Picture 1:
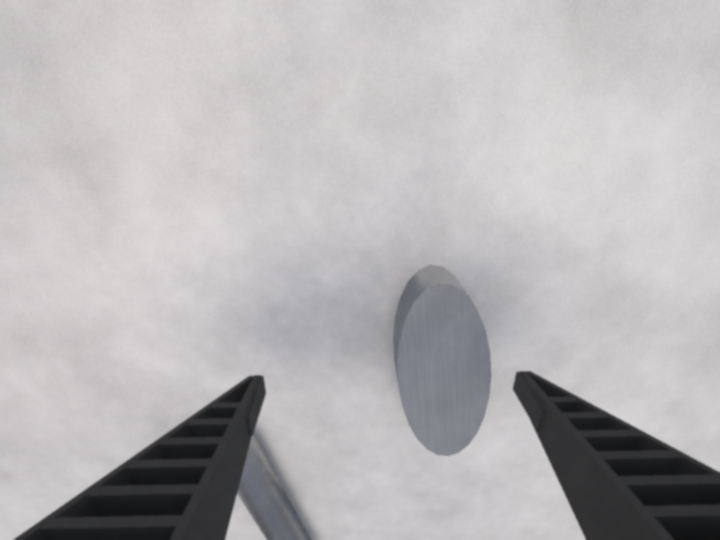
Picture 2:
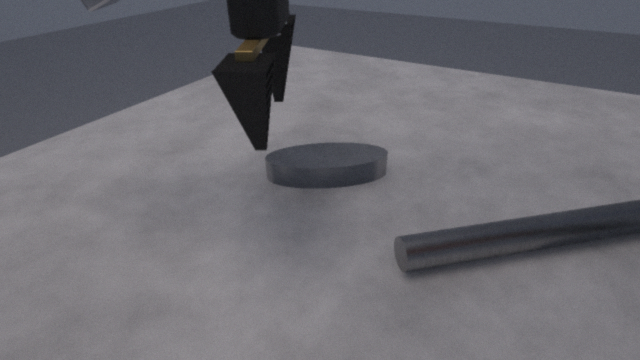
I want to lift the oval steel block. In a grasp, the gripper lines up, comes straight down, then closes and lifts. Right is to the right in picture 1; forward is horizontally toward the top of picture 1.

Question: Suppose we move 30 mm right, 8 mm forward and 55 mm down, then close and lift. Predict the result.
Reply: It slips out of the fingers as they lift.

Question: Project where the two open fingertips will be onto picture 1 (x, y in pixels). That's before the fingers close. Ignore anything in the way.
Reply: (358, 283) and (532, 280)
